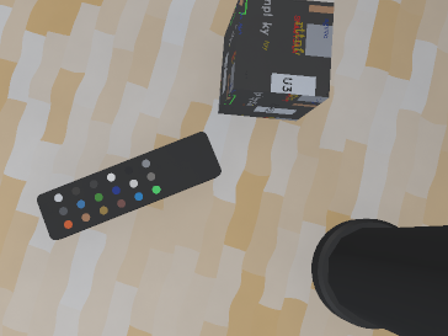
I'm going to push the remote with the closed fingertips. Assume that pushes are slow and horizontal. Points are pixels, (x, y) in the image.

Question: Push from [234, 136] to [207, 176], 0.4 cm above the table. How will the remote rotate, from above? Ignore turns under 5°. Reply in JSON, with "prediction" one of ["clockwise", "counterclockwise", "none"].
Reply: {"prediction": "clockwise"}
